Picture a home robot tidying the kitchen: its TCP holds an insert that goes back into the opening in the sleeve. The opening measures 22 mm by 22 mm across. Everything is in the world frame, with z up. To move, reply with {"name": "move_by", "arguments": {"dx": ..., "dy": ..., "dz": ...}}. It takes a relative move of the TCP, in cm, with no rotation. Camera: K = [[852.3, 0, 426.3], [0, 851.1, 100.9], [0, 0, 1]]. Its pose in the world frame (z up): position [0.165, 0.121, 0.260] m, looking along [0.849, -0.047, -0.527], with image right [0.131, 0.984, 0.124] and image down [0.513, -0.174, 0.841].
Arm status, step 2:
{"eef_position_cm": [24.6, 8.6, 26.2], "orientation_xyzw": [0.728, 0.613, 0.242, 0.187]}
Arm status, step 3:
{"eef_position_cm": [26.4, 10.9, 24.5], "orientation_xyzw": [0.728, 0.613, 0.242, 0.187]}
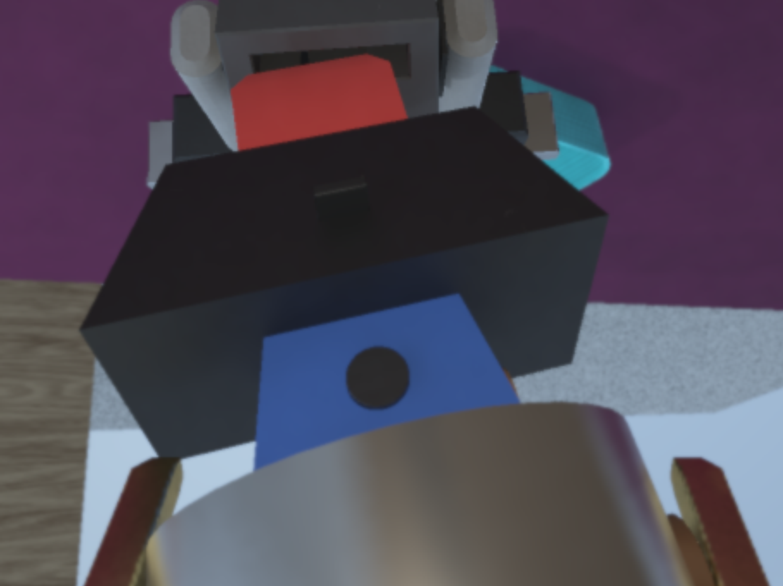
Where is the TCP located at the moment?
[26.4, 10.9, 24.5]
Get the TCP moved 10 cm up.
{"name": "move_by", "arguments": {"dx": 0.0, "dy": 0.0, "dz": 10.0}}
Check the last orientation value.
[0.728, 0.613, 0.242, 0.187]
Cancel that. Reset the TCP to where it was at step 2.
{"name": "move_by", "arguments": {"dx": -1.8, "dy": -2.3, "dz": 1.7}}
